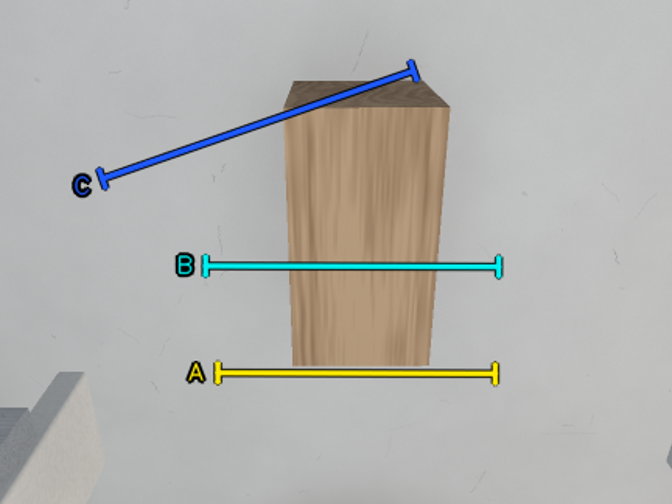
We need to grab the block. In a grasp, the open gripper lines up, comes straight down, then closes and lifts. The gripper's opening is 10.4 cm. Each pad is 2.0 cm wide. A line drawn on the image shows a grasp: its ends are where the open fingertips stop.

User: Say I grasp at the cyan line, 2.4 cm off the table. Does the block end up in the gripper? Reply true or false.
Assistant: true
